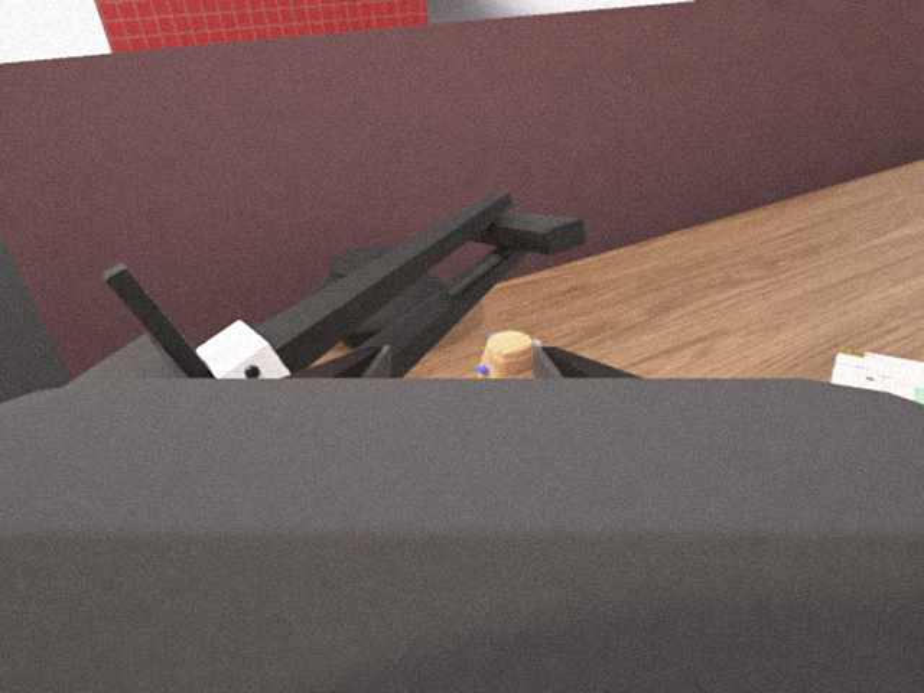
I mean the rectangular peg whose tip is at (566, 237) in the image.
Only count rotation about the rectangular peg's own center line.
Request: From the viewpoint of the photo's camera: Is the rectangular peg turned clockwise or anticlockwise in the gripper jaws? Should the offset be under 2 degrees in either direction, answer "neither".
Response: clockwise
